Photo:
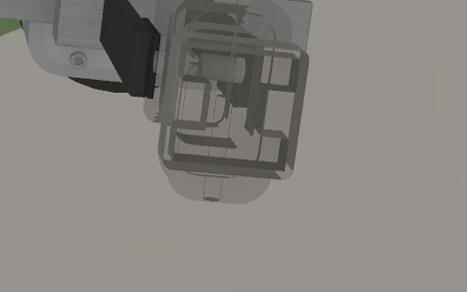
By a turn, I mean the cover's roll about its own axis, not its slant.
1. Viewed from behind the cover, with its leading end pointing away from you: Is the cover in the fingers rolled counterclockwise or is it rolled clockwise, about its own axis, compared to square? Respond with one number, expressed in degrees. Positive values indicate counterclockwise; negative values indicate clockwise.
0.0
